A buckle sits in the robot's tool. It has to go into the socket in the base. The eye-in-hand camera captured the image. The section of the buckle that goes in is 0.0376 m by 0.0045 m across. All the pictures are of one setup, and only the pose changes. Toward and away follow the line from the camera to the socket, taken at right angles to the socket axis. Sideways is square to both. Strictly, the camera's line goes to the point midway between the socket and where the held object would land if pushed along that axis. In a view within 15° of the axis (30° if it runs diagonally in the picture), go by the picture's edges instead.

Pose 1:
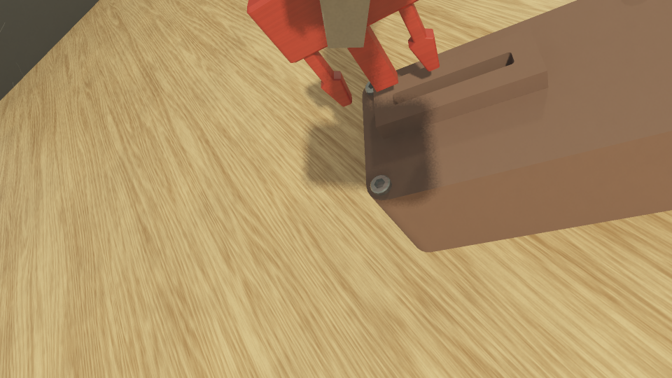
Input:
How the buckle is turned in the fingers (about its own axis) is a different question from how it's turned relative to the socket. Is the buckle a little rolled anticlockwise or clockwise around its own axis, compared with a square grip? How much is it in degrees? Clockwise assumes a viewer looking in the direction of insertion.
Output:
0.0°
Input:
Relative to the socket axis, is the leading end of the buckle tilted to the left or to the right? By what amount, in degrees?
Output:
2.8° right
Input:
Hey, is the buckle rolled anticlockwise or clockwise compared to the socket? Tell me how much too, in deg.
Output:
0.0°
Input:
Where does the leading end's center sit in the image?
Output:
(387, 83)
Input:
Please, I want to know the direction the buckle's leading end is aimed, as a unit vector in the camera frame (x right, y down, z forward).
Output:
[0.51, 0.45, 0.73]

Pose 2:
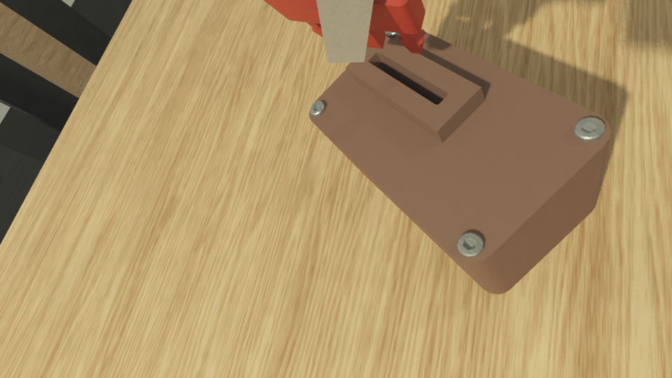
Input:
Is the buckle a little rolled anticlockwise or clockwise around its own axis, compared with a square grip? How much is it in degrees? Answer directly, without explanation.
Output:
27.3° clockwise
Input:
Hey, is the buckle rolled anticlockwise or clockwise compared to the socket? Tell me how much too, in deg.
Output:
26.3° anticlockwise
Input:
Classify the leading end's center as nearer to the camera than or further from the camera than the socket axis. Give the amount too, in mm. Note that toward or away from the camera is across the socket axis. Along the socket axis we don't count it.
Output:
9.7 mm further
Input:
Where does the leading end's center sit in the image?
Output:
(374, 41)
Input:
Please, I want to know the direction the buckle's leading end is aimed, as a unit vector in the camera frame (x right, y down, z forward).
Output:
[0.37, -0.05, 0.93]

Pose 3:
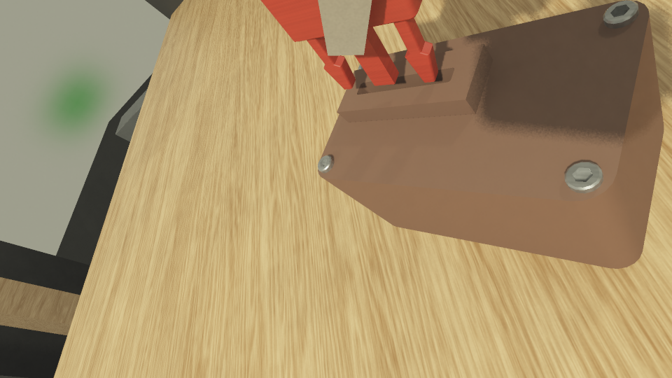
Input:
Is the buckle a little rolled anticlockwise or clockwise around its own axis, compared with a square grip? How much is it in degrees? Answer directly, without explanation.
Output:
22.9° clockwise
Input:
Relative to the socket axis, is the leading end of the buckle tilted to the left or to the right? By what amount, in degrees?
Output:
7.4° left
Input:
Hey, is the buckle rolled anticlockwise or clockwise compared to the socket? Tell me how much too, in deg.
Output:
3.6° anticlockwise
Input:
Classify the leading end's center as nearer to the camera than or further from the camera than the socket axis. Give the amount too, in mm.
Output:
0.7 mm nearer
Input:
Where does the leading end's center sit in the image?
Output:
(387, 80)
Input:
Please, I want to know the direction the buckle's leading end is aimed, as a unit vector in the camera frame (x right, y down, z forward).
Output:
[0.51, 0.45, 0.73]

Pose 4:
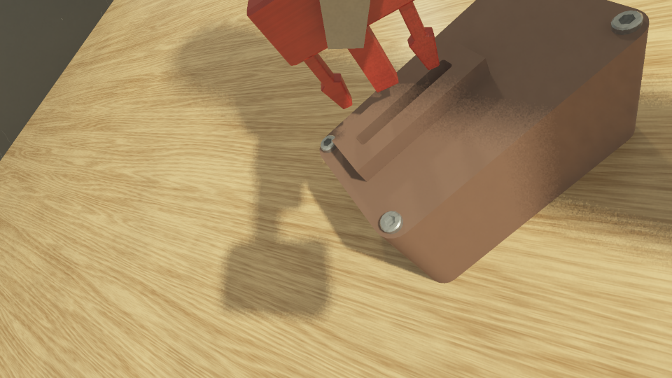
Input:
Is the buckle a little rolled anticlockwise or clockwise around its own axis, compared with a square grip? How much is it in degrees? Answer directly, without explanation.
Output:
3.2° anticlockwise
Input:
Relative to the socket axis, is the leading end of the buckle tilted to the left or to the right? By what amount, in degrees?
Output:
0.0°
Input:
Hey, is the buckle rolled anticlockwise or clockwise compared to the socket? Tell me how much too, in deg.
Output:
26.9° clockwise
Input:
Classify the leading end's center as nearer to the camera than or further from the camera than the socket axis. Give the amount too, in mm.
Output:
4.0 mm further
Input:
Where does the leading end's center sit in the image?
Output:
(387, 84)
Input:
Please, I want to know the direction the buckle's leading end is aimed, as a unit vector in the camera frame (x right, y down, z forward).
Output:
[0.51, 0.45, 0.73]

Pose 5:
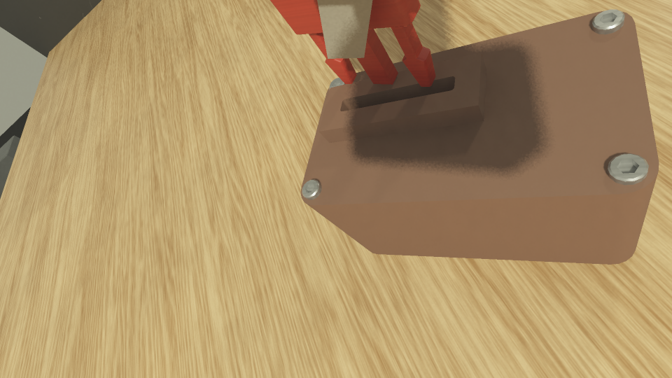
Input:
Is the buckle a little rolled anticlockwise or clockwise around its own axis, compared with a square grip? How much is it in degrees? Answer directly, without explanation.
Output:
29.8° clockwise
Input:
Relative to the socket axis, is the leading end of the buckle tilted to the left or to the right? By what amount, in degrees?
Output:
0.0°
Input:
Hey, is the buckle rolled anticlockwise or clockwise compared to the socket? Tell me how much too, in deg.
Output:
16.6° clockwise
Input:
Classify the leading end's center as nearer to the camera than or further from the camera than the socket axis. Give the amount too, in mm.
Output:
7.8 mm further
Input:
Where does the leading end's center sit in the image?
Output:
(386, 79)
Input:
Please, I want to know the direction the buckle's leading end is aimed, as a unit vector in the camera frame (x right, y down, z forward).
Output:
[0.50, 0.45, 0.74]

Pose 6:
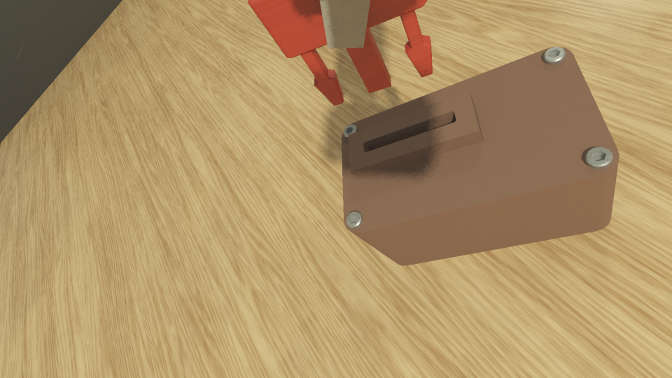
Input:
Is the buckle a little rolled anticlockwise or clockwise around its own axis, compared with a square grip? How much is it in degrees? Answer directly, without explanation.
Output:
0.2° anticlockwise
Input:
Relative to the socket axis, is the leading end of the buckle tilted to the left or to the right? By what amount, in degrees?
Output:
6.0° left
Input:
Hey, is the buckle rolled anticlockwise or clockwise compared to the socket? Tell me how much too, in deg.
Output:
0.0°
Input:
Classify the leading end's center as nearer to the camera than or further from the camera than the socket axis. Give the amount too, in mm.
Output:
2.9 mm nearer
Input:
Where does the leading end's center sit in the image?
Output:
(380, 85)
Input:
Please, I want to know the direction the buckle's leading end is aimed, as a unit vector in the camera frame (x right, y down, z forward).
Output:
[0.42, 0.46, 0.78]

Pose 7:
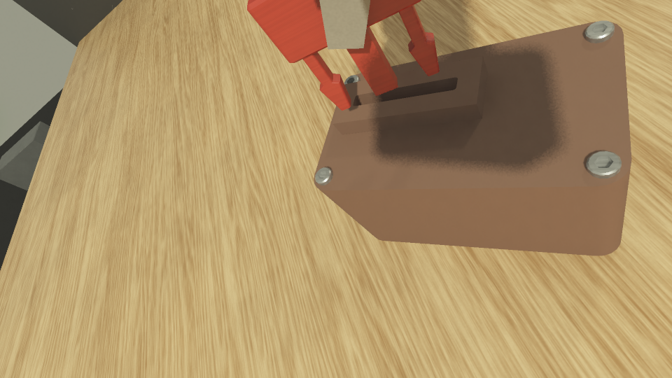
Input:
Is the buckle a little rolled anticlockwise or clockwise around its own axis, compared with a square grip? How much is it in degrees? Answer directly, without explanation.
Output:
0.0°
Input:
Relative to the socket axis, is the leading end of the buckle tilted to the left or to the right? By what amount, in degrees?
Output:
1.1° left
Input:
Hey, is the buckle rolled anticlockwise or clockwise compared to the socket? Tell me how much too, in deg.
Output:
16.1° anticlockwise
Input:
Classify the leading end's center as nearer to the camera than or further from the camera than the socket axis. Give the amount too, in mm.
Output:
4.8 mm nearer
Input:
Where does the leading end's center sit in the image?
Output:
(387, 87)
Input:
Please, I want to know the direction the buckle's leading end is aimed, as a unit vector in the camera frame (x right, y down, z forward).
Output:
[0.50, 0.49, 0.71]

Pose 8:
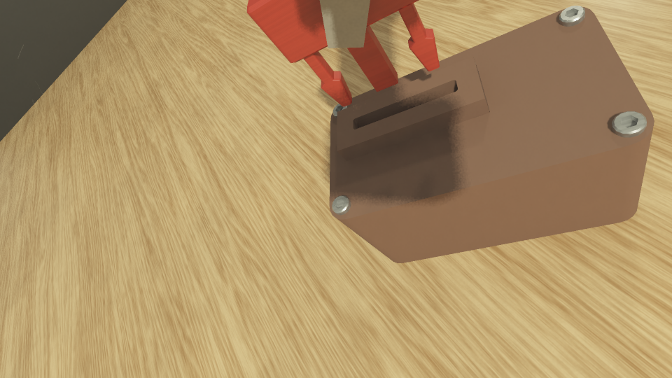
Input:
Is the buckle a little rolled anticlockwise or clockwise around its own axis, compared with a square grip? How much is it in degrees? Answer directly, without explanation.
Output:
0.0°
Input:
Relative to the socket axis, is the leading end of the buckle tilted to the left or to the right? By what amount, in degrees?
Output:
0.0°
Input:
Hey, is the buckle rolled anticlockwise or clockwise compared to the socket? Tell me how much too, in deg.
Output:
0.0°
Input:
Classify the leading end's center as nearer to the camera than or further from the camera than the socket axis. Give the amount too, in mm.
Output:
0.0 mm
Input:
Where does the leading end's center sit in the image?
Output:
(387, 83)
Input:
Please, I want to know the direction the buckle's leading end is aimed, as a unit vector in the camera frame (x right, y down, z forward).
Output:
[0.51, 0.45, 0.73]
